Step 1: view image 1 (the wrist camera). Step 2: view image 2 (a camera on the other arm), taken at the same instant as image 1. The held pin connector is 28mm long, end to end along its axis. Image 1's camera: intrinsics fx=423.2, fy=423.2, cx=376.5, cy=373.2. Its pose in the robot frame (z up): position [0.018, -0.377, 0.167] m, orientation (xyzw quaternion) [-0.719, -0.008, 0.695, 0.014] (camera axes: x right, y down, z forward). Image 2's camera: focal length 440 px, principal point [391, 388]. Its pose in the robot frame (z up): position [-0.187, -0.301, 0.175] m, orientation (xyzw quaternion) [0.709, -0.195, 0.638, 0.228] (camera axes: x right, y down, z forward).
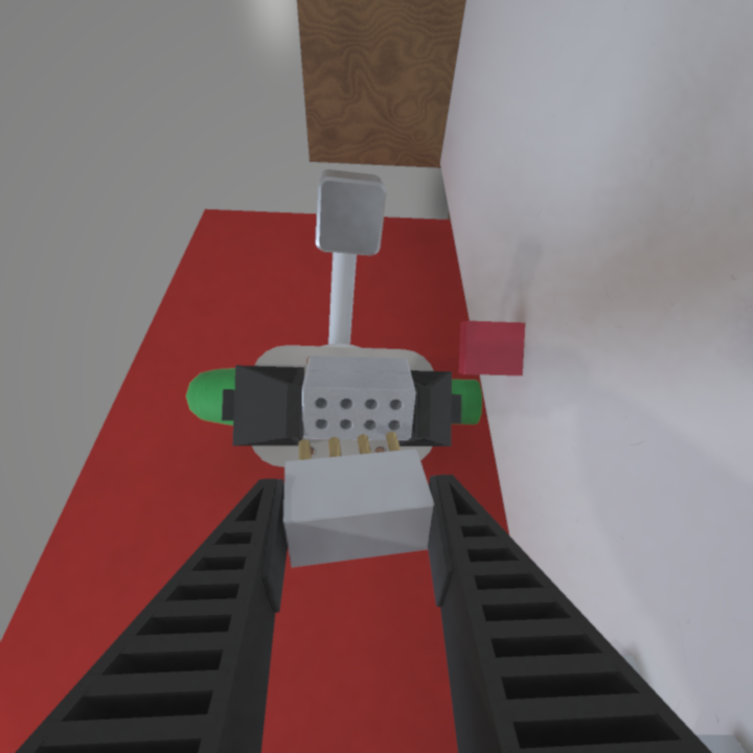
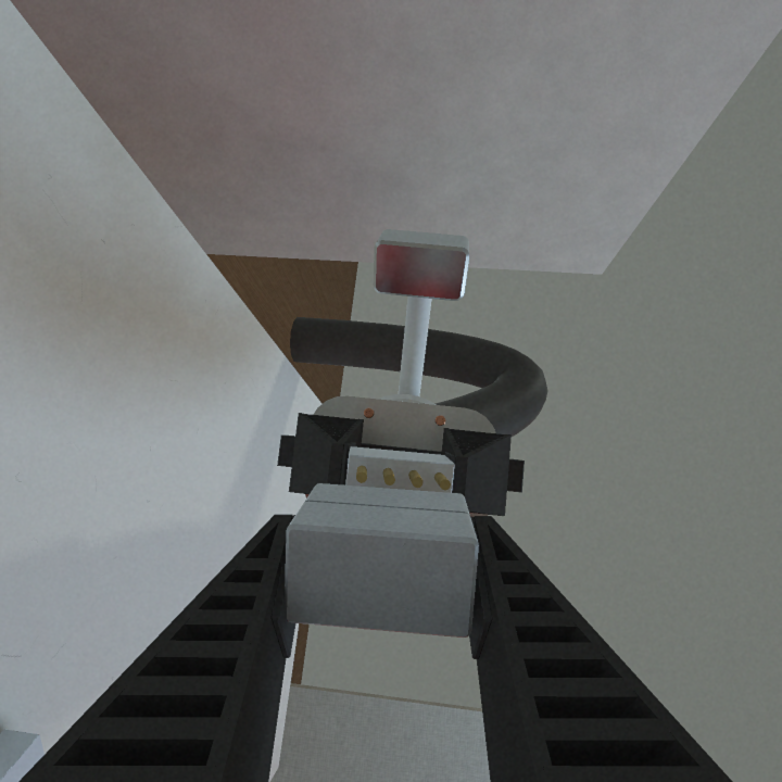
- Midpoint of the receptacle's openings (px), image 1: [358, 415]
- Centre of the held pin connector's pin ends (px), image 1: [348, 450]
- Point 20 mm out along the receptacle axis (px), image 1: [359, 453]
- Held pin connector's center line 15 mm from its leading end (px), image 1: [354, 491]
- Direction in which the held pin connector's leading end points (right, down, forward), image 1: [-0.15, -0.56, 0.81]
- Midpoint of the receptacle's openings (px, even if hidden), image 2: [387, 527]
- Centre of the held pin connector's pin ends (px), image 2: [402, 495]
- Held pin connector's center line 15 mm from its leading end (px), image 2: [398, 483]
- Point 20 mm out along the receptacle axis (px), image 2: [391, 497]
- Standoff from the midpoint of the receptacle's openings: 19.7 mm
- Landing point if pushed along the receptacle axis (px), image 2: [399, 524]
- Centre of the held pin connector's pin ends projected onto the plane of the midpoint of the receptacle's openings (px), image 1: [349, 412]
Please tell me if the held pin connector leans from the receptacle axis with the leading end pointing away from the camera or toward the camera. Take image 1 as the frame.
Toward
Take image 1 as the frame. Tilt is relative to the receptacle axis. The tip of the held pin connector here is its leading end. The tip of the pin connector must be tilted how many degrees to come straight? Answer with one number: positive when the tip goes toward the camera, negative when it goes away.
-7.0°
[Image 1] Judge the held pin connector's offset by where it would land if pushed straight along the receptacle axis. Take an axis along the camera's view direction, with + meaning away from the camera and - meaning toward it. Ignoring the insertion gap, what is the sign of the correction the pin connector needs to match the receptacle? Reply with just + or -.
+
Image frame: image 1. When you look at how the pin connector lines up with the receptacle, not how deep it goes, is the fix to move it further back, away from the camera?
Yes
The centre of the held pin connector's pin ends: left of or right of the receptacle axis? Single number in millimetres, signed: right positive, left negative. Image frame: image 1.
-3.0
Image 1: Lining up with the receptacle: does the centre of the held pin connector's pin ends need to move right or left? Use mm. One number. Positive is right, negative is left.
3.0
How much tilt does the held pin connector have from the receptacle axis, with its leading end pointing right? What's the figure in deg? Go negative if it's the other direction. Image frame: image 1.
-6.2
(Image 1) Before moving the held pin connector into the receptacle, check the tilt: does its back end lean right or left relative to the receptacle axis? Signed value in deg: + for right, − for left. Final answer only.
6.2
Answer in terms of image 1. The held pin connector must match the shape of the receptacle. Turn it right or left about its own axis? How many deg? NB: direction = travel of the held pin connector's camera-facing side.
2.6° right
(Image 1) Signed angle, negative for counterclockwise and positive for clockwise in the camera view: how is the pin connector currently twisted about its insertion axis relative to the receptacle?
-2.6°
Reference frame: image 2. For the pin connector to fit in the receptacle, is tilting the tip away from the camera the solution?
Yes
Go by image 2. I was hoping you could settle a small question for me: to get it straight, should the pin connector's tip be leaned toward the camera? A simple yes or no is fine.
No
